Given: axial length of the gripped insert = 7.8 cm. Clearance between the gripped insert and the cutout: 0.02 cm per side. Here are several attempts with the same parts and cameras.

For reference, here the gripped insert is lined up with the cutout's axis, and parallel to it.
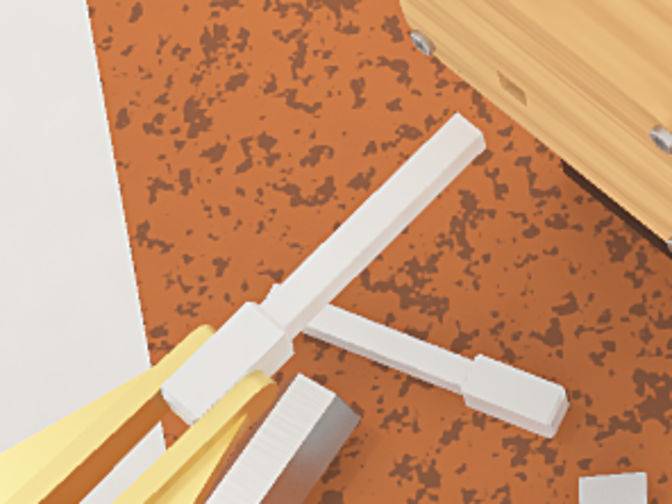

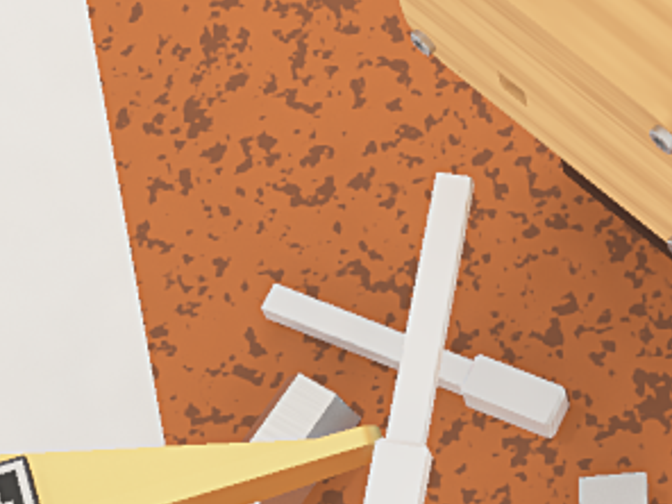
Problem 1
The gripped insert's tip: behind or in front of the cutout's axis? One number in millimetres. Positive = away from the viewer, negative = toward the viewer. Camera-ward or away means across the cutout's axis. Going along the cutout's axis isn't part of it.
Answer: 10.5
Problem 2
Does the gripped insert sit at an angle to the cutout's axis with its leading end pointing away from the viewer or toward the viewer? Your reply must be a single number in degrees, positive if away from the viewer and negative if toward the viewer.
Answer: 4.5
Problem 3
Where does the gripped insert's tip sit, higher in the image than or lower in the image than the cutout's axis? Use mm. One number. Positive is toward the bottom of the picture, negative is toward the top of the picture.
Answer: 4.7
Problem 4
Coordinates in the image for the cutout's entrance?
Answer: [512, 89]
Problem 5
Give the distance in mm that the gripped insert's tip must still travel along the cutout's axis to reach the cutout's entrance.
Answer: 18.7 mm

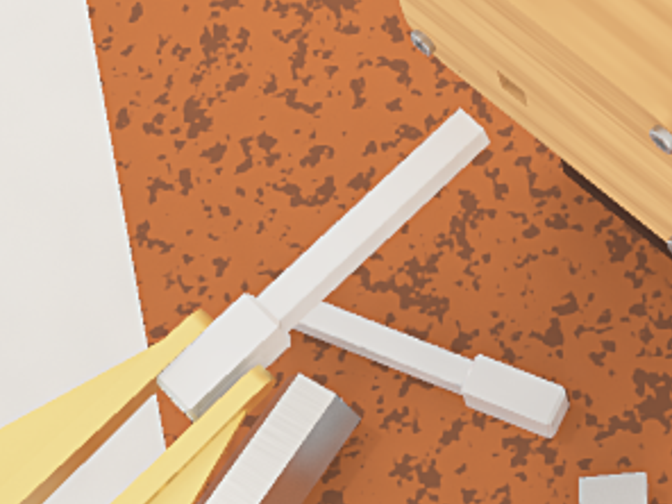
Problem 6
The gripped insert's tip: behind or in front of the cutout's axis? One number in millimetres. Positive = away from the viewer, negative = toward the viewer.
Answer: 0.0
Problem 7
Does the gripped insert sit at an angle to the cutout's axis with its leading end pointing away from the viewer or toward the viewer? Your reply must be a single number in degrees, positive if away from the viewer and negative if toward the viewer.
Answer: -4.8
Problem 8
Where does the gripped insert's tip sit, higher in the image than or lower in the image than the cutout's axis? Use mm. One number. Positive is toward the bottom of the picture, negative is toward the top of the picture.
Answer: -0.1
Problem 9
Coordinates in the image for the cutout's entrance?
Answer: [512, 89]
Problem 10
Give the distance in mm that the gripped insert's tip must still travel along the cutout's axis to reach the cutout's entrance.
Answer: 10.7 mm

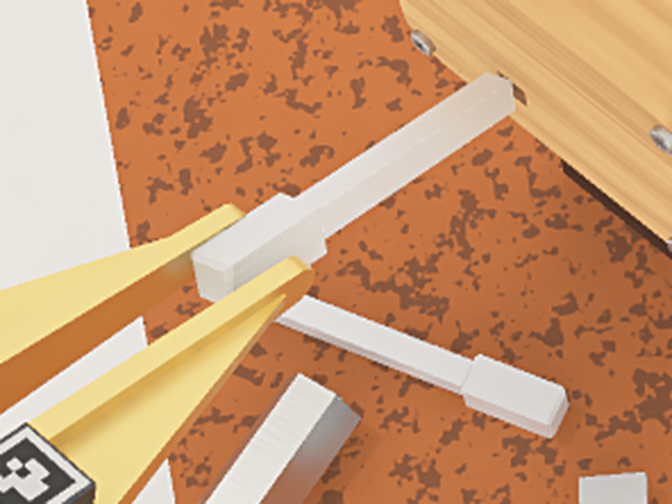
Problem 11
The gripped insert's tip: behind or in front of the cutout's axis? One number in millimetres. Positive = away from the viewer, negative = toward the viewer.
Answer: 0.5
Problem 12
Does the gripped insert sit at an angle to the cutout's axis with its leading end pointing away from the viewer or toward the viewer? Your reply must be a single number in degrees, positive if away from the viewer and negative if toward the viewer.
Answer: 23.1
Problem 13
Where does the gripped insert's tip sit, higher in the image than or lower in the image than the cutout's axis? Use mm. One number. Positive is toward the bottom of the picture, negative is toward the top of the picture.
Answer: -1.4
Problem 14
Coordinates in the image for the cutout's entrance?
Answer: [512, 89]
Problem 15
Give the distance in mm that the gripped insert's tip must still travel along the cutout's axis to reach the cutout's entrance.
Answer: 2.0 mm

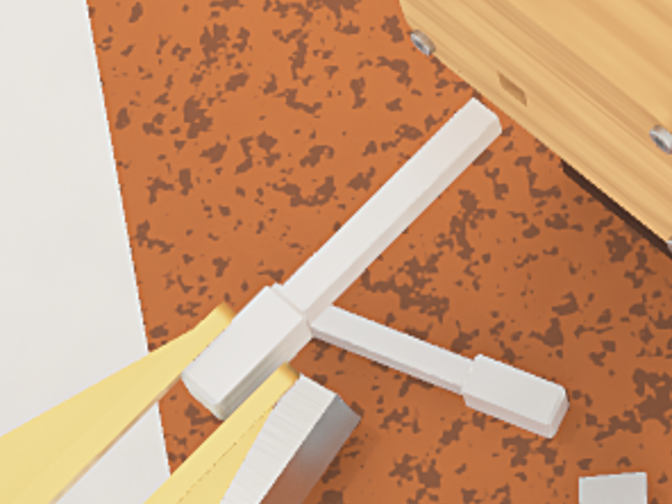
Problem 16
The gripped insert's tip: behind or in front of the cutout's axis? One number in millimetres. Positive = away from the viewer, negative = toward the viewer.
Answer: 0.1
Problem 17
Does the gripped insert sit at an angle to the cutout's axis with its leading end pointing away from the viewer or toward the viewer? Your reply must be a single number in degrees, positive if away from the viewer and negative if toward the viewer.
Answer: 0.2
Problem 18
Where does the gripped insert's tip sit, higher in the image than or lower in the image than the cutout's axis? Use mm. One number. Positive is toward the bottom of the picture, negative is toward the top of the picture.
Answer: 0.0
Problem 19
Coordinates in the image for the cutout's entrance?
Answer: [512, 89]
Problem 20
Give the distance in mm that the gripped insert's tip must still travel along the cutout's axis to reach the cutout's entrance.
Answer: 7.3 mm

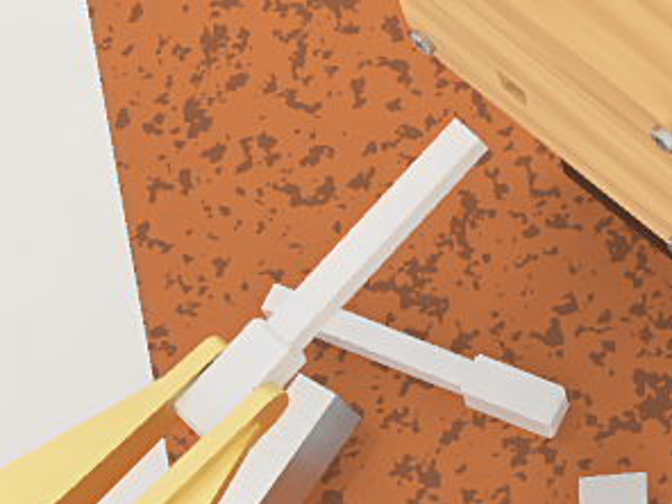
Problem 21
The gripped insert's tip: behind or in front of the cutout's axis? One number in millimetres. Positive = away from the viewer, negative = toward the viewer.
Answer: 1.1
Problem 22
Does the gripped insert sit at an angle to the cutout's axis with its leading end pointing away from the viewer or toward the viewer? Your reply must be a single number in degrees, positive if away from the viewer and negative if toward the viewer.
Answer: -13.3
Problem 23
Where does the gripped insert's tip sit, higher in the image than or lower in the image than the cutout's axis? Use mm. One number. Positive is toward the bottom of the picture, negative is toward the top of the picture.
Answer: 0.5
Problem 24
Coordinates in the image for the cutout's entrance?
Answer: [512, 89]
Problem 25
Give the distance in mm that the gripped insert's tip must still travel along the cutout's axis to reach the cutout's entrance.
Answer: 11.9 mm

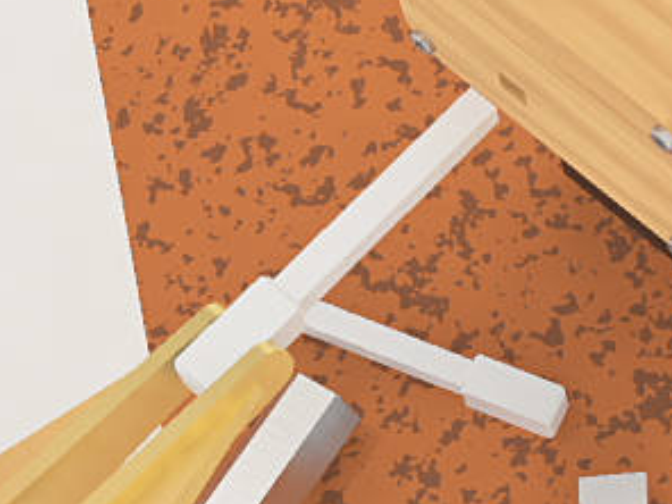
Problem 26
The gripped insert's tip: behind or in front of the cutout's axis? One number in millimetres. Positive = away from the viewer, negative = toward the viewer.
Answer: -4.4
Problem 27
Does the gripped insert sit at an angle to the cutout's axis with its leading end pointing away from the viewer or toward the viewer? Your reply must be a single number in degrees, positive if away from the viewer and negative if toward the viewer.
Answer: 0.0
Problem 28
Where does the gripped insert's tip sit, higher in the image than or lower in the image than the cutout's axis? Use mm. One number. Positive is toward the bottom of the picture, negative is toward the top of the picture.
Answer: -1.8
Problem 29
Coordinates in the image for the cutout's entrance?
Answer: [512, 89]
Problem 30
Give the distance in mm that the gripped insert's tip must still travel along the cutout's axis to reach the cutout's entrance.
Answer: 7.4 mm

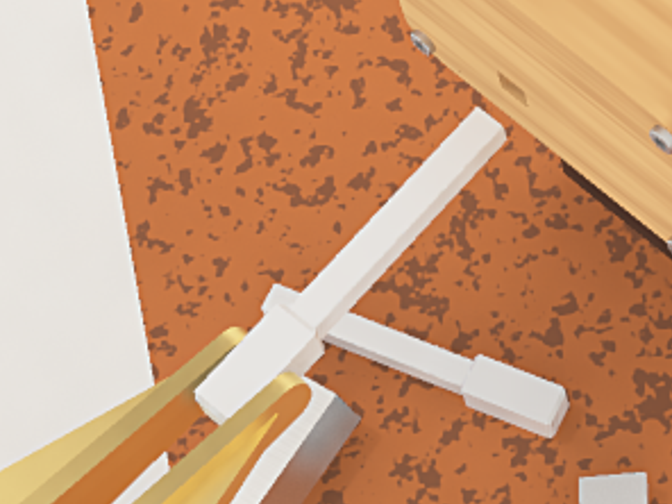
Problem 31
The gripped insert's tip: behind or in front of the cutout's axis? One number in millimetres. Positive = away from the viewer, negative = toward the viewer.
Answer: -0.2
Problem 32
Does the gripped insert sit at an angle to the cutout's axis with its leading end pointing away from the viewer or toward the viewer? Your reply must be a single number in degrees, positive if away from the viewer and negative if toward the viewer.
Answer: -0.8
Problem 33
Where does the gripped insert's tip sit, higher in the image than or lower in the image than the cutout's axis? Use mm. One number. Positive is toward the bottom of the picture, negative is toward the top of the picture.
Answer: 1.9
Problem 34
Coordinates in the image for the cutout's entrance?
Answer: [512, 89]
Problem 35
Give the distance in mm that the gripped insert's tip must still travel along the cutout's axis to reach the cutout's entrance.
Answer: 8.0 mm
